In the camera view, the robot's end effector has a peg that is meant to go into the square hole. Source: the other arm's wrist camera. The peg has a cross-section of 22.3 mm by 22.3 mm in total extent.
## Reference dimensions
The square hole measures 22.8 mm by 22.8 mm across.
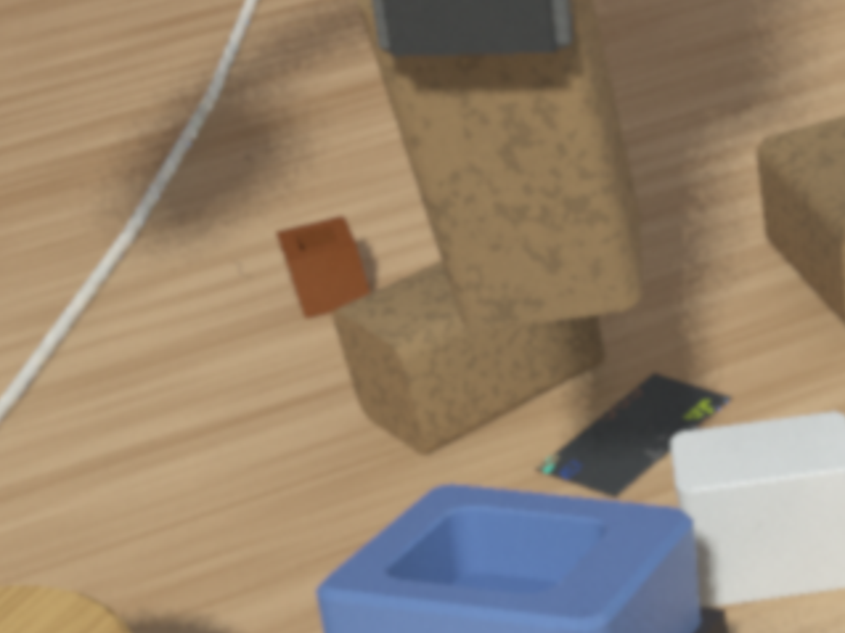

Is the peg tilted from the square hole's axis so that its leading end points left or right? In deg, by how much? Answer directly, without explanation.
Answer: 9 deg right

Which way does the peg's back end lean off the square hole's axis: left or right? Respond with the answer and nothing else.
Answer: left

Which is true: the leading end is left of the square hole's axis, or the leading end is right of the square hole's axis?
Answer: right

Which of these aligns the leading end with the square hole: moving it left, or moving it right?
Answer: left

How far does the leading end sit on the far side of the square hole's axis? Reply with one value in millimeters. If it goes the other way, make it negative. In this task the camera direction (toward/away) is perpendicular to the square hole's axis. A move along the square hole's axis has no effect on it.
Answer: 7.5

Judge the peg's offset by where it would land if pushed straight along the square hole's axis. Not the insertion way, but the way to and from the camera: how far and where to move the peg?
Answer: 7.5 mm closer to the camera

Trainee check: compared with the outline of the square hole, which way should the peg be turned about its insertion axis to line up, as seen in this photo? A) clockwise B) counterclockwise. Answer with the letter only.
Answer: A

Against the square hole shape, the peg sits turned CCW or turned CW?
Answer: CCW

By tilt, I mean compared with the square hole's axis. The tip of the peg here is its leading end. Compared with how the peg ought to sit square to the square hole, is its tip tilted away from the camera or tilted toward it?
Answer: Away from the camera

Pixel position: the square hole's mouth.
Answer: (498, 547)

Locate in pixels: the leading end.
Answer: (552, 265)

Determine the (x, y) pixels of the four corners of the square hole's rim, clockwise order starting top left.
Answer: (376, 574), (456, 504), (613, 521), (543, 594)

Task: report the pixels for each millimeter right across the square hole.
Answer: 7.8

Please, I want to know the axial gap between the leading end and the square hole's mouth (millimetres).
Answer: 33.6

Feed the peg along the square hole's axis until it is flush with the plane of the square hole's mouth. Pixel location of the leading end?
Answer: (577, 517)

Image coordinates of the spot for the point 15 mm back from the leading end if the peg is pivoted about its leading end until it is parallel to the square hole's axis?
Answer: (539, 138)

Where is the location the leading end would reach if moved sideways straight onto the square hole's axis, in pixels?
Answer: (465, 288)

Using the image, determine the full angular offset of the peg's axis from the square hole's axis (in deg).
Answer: 20
